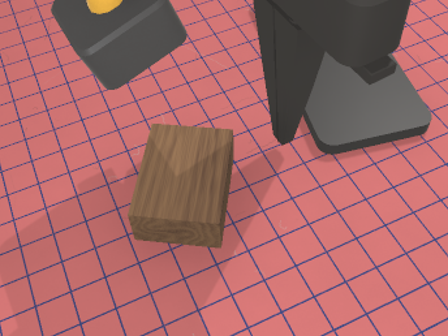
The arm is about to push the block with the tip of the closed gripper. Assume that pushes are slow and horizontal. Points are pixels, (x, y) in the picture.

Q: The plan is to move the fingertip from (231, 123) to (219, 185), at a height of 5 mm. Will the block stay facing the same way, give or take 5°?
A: No
